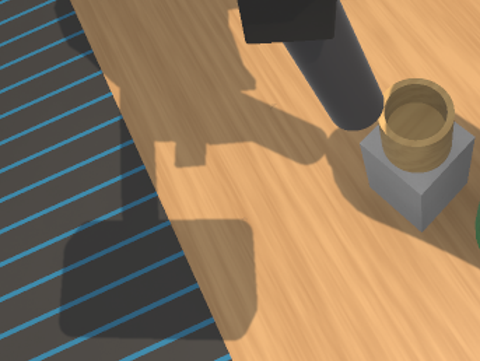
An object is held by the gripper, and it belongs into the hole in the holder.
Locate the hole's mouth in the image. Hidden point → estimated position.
(415, 111)
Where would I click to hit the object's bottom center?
(356, 105)
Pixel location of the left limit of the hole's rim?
(384, 115)
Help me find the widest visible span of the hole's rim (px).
63 px
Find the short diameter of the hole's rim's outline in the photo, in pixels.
56 px
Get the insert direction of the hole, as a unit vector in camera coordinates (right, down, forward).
[0.19, 0.49, 0.85]
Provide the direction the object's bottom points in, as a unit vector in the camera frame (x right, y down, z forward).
[0.34, 0.51, 0.79]
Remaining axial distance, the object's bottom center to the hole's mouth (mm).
1.7 mm
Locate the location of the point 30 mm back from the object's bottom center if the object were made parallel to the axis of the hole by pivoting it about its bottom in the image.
(345, 58)
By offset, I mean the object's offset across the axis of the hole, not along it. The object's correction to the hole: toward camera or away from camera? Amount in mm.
Toward camera, 3.9 mm.
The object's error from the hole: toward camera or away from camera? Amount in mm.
Away from camera, 3.9 mm.
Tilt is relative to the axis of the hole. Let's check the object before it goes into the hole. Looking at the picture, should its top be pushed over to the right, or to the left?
Right
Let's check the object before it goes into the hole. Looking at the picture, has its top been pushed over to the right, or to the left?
Left
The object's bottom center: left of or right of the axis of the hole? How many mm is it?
left, 18.5 mm
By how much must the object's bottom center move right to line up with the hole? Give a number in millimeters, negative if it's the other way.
18.5
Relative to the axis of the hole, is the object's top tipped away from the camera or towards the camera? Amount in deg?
away, 3 deg
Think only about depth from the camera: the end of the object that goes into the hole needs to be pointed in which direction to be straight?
Away from the camera
